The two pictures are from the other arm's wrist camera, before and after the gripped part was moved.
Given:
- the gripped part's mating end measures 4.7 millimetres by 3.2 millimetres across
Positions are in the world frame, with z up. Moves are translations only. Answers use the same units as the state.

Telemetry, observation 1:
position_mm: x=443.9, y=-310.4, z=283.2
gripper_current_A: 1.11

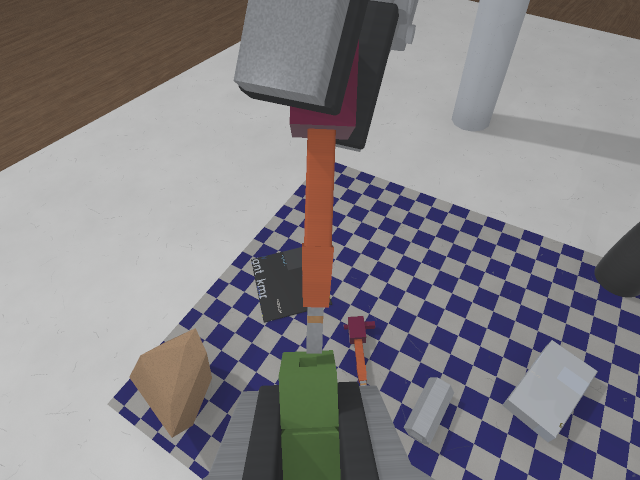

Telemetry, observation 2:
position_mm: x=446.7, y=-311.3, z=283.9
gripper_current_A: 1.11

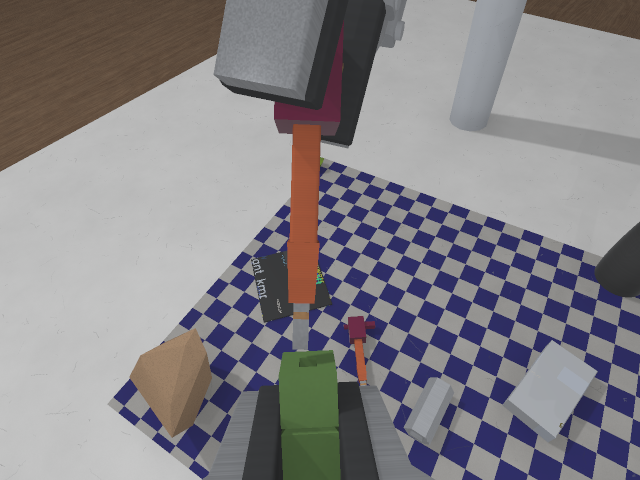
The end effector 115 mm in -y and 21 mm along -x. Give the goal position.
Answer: x=425.7, y=-426.3, z=283.9
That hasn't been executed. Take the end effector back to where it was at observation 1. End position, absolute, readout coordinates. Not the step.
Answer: x=443.9, y=-310.4, z=283.2
